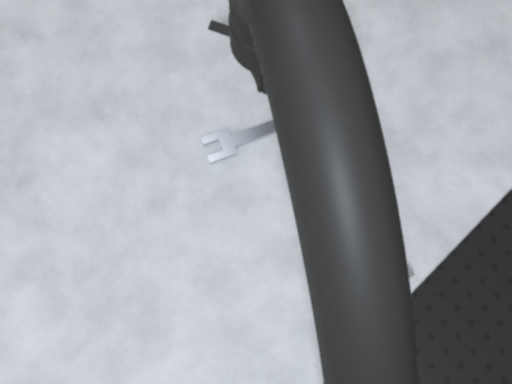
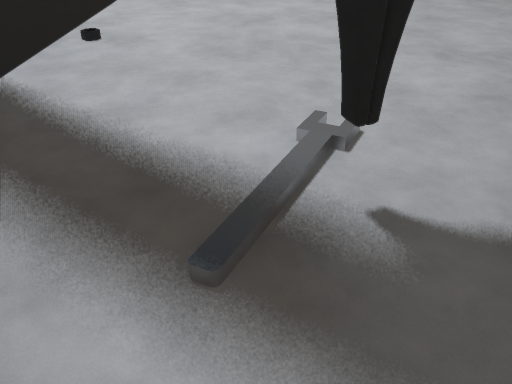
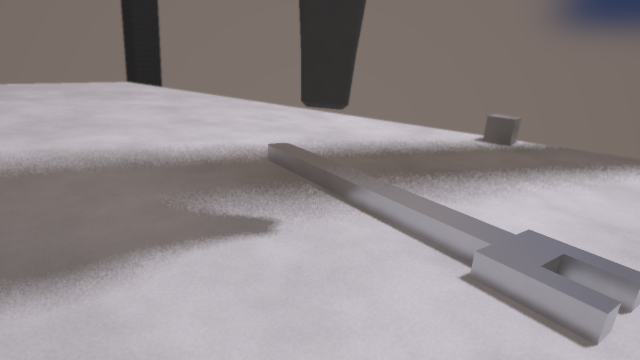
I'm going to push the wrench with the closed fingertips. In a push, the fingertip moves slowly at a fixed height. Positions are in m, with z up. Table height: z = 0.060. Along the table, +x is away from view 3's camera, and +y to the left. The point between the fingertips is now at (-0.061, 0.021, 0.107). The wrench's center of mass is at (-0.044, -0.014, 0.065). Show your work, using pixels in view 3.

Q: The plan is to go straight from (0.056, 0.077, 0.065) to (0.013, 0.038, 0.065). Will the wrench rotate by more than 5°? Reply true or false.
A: Center of mass: (395, 203)
Path: (236, 141) to (288, 161)
The line of the push goes through the center of mass.
That leaves almost no lever to turn it.
Answer: false
